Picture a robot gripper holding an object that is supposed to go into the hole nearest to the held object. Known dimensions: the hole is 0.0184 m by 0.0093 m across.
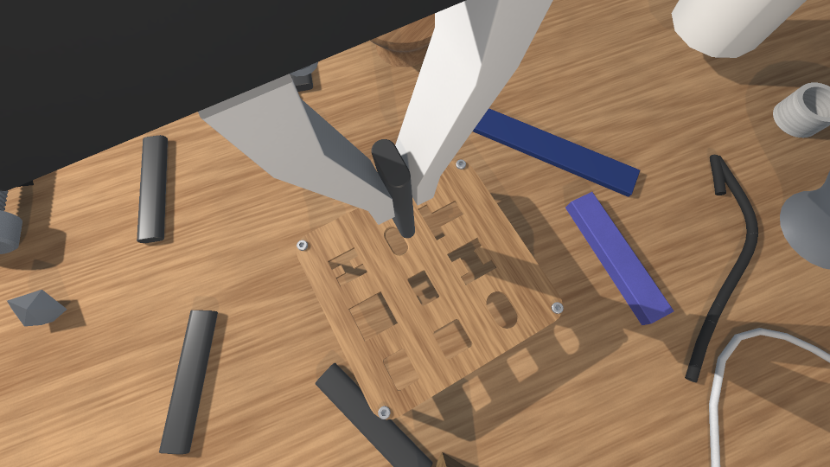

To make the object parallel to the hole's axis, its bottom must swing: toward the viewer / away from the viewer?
toward
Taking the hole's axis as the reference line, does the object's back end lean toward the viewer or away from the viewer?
toward
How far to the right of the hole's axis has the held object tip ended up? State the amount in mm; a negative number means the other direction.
4.9
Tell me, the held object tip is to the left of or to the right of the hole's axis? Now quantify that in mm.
4.9 mm right
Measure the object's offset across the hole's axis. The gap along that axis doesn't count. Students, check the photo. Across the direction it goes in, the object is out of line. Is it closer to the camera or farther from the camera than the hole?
Closer
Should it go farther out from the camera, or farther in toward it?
Farther out from the camera, 2.2 mm.
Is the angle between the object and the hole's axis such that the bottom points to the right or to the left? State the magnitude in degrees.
1.7 degrees right
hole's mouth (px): (396, 240)
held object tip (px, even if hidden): (403, 223)
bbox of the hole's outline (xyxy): [385, 227, 407, 254]
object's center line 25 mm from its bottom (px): (400, 210)
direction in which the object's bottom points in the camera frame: [0.01, 0.19, 0.98]
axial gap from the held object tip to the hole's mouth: 33.6 mm
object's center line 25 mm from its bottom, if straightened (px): (401, 203)
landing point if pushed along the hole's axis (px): (405, 243)
